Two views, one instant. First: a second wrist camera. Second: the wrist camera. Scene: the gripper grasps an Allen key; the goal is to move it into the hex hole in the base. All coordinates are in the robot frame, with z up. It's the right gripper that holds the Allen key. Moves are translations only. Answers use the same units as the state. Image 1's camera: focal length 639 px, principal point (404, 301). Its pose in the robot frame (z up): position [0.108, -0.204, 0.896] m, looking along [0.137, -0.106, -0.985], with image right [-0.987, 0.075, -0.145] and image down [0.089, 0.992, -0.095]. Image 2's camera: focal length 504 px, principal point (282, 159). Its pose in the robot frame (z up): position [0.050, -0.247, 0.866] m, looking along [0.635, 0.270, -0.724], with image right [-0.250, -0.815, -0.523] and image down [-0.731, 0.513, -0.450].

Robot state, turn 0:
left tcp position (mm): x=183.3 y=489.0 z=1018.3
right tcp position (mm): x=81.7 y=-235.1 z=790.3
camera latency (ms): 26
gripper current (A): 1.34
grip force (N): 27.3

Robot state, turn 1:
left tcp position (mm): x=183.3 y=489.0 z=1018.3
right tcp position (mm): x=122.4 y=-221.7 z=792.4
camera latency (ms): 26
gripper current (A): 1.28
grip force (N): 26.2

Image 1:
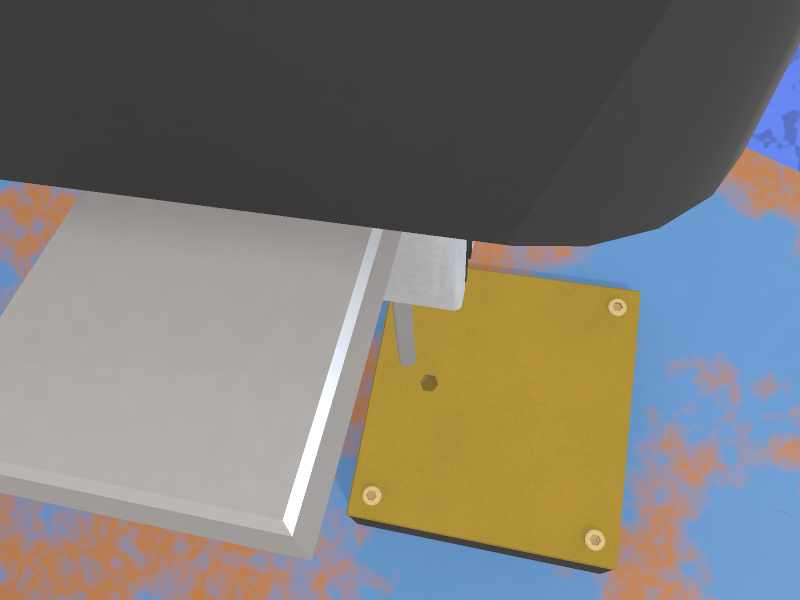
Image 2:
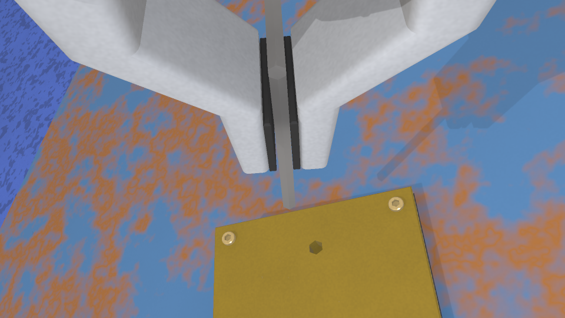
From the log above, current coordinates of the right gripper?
x=122.4 y=-221.7 z=792.4
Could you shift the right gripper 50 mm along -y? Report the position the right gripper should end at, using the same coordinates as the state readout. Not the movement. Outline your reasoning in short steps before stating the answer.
Now at x=122.4 y=-221.7 z=792.4
Move by x=0.0 y=-50.0 z=0.0
x: 122.4 + 0.0 = 122.4
y: -221.7 - 50.0 = -271.7
z: 792.4 + 0.0 = 792.4
So: x=122.4 y=-271.7 z=792.4
